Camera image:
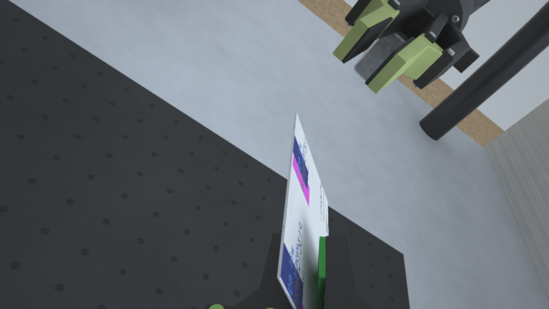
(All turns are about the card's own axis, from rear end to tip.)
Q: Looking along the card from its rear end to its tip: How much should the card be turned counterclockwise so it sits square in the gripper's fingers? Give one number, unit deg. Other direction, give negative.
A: -17
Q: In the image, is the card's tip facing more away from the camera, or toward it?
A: away
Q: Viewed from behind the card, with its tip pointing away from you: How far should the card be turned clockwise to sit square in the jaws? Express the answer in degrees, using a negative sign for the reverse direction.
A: +17
